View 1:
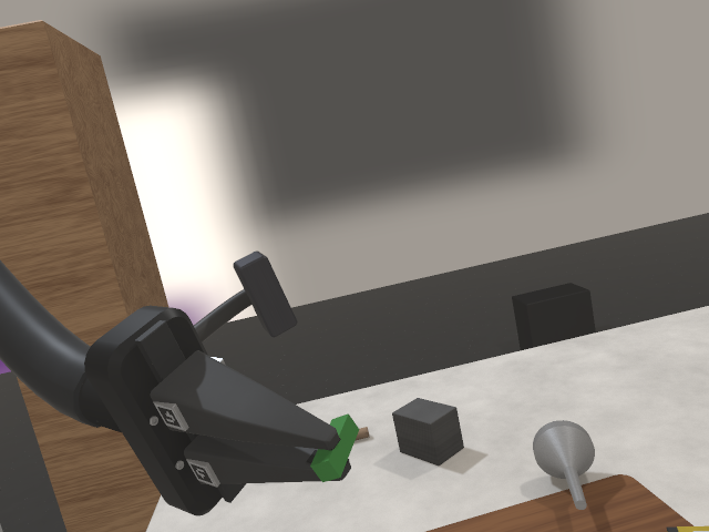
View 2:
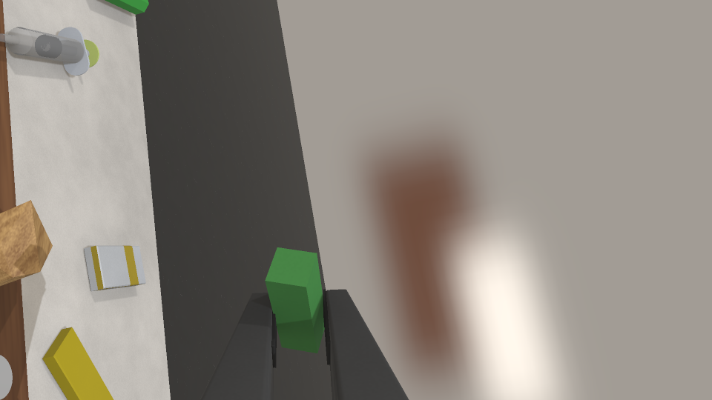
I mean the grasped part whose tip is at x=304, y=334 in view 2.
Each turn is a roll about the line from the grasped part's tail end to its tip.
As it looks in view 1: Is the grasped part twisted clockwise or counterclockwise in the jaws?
counterclockwise
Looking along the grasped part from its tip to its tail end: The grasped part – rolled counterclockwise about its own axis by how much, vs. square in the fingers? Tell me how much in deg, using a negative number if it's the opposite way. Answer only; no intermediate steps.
17
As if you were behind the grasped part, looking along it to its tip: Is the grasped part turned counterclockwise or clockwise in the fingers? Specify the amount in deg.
clockwise, 17°
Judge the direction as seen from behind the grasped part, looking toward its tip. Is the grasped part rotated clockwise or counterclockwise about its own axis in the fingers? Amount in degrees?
clockwise, 17°
